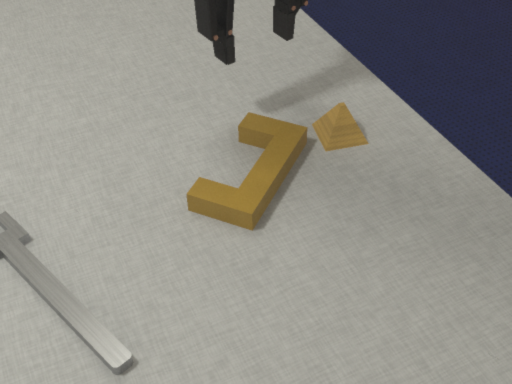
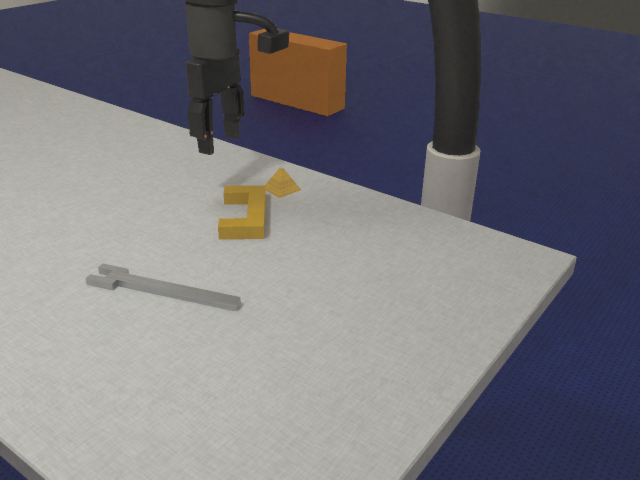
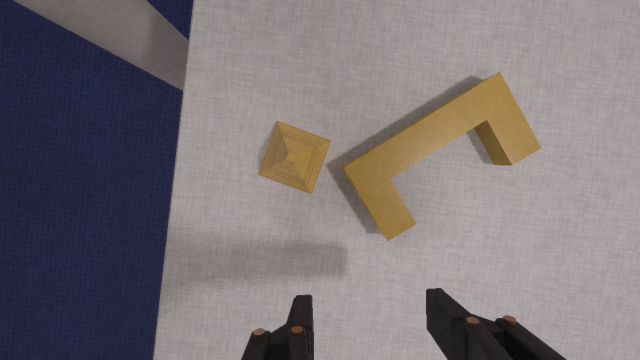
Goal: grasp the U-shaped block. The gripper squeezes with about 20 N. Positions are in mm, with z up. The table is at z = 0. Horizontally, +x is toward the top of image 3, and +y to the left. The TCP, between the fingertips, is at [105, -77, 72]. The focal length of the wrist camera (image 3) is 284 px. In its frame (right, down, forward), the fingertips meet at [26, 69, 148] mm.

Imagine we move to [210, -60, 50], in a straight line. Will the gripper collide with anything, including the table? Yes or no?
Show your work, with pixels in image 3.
Path of the gripper's tip: [369, 312] to [335, 112]
Height above the table: 72 mm to 50 mm
Nothing is in the way.
Answer: No
